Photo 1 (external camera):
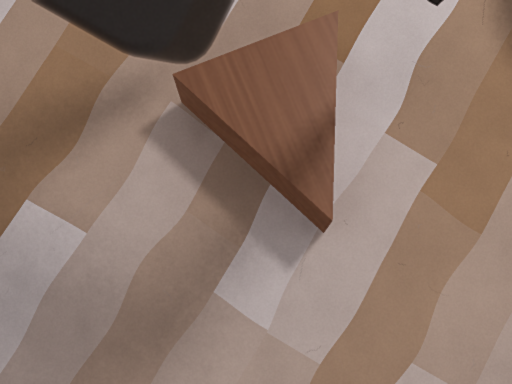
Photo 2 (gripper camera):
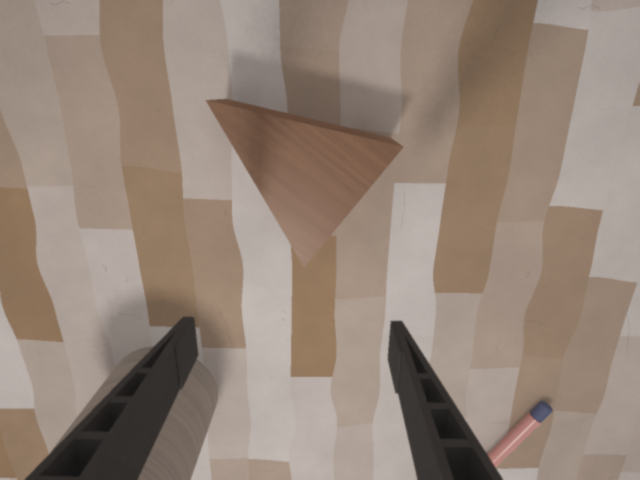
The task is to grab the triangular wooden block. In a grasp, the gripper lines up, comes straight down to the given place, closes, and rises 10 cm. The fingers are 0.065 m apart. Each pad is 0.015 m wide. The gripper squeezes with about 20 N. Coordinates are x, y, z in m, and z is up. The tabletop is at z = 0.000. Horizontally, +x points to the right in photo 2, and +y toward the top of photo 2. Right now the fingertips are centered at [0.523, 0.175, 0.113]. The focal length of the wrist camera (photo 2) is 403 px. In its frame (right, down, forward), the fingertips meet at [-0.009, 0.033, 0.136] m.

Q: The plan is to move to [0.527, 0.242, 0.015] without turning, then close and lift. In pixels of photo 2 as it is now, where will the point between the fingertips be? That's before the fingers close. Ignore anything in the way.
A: [313, 115]

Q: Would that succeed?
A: No.

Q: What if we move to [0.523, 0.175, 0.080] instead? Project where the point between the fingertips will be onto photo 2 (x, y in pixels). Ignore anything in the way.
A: [298, 292]

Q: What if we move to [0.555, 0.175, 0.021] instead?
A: [365, 242]
